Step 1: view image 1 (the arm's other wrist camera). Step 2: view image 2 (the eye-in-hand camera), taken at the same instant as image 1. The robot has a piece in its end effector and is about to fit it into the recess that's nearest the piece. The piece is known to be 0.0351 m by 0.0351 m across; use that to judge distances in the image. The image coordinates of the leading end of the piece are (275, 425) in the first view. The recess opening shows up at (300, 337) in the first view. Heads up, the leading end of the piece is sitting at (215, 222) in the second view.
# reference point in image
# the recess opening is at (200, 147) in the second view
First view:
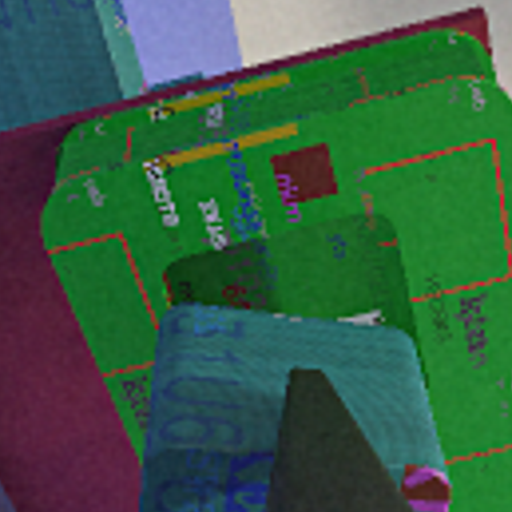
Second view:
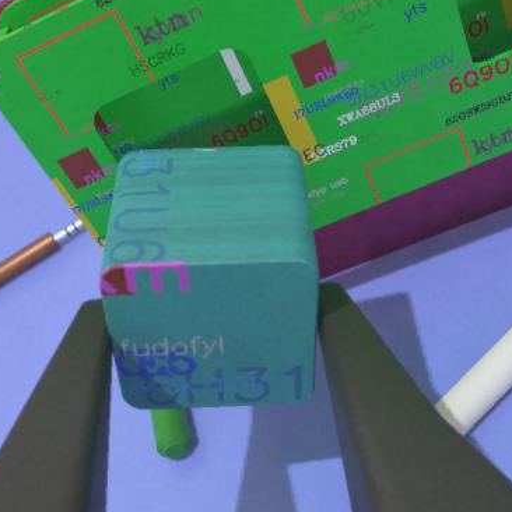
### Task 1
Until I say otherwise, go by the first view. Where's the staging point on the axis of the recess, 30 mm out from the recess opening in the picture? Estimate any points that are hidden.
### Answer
(314, 452)

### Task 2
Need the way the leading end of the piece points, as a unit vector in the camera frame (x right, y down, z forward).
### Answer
[-0.07, -0.62, 0.78]

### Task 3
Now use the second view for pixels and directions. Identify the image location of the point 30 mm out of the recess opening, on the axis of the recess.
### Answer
(206, 227)

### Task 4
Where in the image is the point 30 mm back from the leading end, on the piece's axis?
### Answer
(214, 325)

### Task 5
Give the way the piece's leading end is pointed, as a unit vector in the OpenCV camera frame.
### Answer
[-0.04, -0.68, 0.73]

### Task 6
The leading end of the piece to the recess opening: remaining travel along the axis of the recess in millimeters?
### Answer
21.7 mm

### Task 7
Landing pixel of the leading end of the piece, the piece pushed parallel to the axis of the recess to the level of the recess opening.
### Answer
(210, 165)

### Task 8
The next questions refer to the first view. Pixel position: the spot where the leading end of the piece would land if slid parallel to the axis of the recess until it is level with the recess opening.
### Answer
(269, 343)

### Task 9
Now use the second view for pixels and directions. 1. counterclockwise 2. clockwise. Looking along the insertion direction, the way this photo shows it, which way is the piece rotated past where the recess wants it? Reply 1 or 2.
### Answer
2

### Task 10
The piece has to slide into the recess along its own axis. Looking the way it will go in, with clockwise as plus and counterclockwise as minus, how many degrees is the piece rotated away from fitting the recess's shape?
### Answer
+22°

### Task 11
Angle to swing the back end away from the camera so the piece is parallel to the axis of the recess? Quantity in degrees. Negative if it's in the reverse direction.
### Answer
-1

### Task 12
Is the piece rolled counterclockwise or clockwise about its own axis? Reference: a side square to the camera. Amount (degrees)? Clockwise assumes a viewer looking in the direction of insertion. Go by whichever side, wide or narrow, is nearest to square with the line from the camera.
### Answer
counterclockwise, 3°

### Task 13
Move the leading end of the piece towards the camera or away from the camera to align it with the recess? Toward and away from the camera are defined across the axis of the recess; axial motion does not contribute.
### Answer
towards

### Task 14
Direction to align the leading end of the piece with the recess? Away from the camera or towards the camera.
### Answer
towards

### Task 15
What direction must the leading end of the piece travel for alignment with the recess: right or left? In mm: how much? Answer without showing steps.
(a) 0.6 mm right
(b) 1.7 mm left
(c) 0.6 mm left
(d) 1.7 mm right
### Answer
b
